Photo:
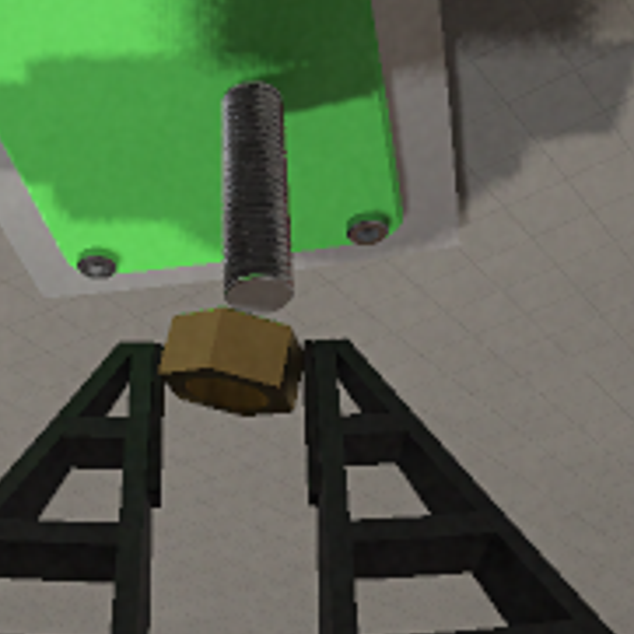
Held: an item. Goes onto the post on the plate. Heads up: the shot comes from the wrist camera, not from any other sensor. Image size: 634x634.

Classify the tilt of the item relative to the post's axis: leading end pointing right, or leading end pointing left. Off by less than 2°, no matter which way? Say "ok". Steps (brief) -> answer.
Leading end at [240, 334]
10 mm back along its center line: [220, 422]
If it were straight, that would be at [241, 418]
The difference has a component of 21.5 px left
At about 9.99 px/mm, that's 21.5 / 9.99 = 2.2 mm
Its rear end leans asin(2.2 / 10) = 13° that way, so its leading end points right
Final answer: right

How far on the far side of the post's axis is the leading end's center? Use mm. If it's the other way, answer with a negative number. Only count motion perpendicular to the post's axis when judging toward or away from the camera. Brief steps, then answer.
Leading end at [240, 334], post at [258, 297]
Gap along the axis ≈ 6.6 mm
Pushed straight on, it lands at [239, 281]
Its miss has a component of 16.2 px toward the camera
Scale that way ≈ 4.92 px/mm
Offset = 16.2 / 4.92 = 3.3 mm
Final answer: -3.3

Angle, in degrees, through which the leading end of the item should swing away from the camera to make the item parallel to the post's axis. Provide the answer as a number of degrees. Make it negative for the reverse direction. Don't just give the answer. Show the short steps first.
If it were straight, the item would be seen about 59° from end-on
It's seen about 69° from end-on
Its rear end leans 69 - 59 = 10° away from the camera, so its leading end points toward the camera
Final answer: +10

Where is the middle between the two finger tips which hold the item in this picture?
[233, 351]

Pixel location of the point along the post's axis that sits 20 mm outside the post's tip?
[262, 461]

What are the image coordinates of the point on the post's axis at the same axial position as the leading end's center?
[260, 348]
